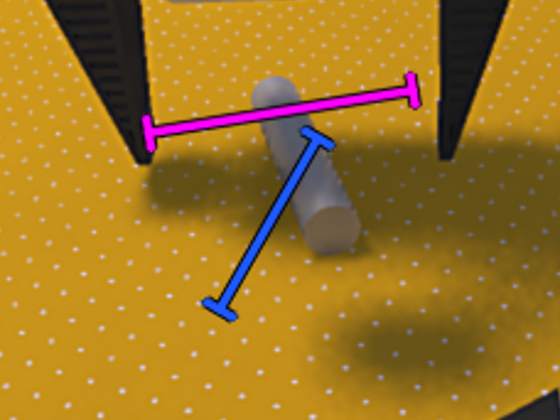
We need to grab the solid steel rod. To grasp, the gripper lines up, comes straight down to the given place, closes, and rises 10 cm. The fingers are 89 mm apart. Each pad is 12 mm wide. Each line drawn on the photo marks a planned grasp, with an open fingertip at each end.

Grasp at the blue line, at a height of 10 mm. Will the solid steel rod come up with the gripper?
No
